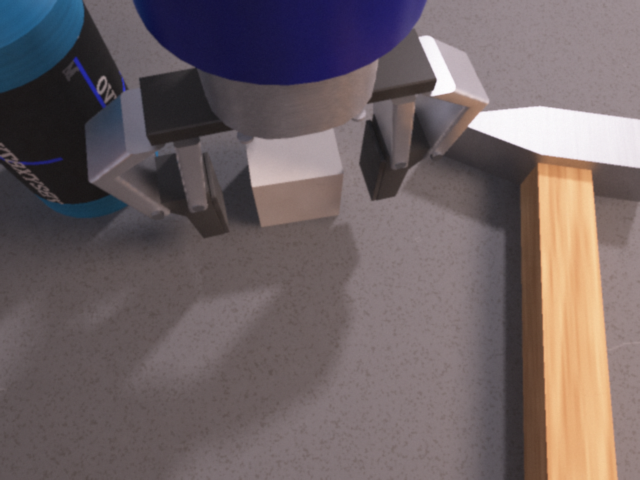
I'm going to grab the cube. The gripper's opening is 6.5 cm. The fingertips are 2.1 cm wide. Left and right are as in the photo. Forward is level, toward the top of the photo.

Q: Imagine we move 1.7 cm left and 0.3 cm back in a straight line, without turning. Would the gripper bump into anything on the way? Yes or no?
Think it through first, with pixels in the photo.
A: Path of the gripper's tip: (296, 197) to (259, 202)
Height above the table: 2.4 cm to 2.4 cm
After 1.1 cm, a finger hits the cube at (337, 148).
Answer: Yes
